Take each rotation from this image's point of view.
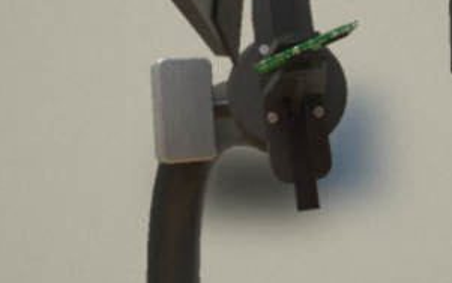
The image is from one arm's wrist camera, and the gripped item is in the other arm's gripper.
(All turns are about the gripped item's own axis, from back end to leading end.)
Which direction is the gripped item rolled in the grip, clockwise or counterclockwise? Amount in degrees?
counterclockwise, 16°
